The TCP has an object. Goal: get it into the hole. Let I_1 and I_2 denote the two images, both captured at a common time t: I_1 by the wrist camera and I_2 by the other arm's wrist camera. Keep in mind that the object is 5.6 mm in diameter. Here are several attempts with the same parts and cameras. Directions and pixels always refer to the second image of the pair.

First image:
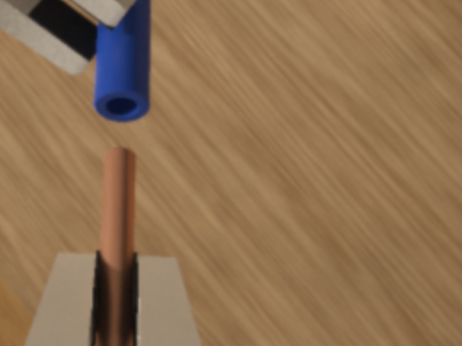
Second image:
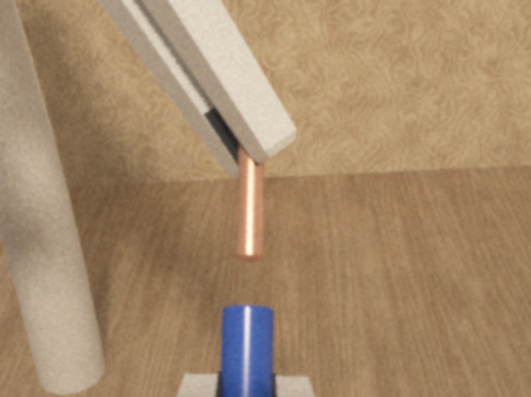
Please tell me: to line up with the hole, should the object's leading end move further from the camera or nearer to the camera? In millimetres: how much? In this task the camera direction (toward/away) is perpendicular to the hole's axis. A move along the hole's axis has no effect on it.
0.0 mm

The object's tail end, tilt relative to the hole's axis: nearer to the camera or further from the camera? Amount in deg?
0°

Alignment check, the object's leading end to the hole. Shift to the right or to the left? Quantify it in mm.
0.0 mm

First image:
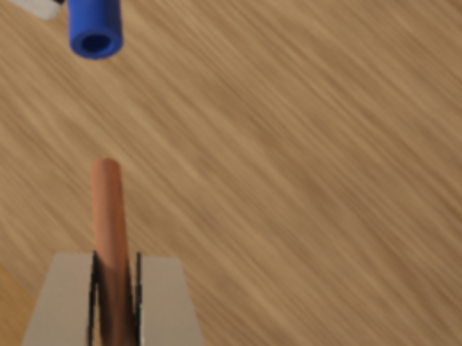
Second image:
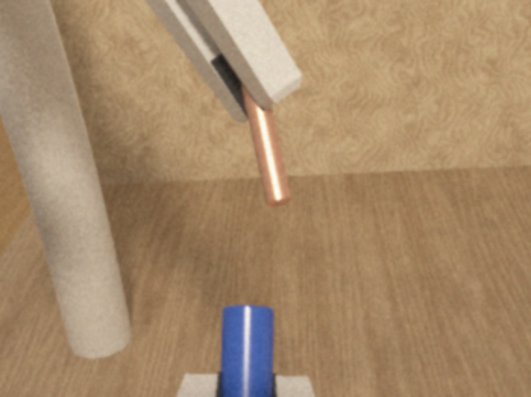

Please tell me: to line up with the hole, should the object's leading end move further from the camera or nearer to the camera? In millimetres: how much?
Nearer, 3.3 mm

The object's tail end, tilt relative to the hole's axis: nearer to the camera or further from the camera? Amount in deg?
Nearer, 5°

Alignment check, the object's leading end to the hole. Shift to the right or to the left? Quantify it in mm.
Left, 6.1 mm

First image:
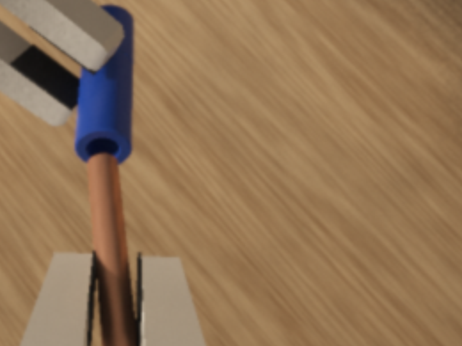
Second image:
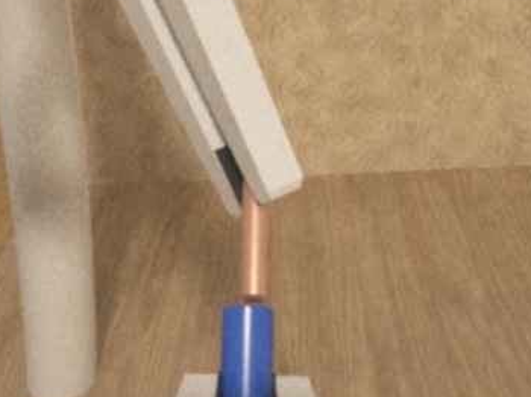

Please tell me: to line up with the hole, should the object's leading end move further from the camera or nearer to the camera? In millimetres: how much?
Nearer, 0.4 mm

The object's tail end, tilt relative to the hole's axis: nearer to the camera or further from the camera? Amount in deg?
Further, 7°

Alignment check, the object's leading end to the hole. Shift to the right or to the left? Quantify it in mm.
Left, 1.1 mm

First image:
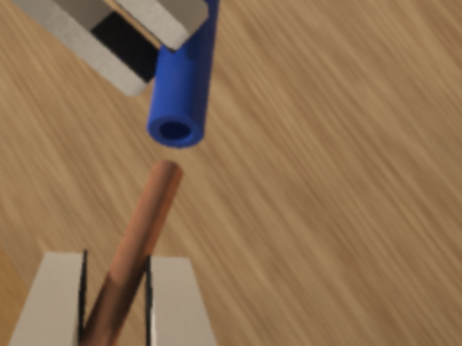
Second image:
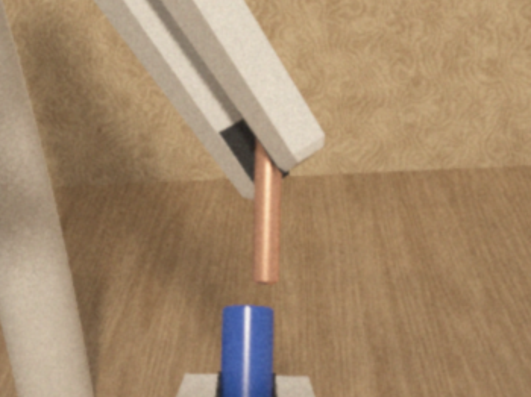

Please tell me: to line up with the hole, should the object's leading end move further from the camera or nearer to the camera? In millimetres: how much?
Nearer, 1.4 mm

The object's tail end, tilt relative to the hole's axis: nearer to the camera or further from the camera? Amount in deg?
Nearer, 12°

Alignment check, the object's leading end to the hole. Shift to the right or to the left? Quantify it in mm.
Left, 3.4 mm
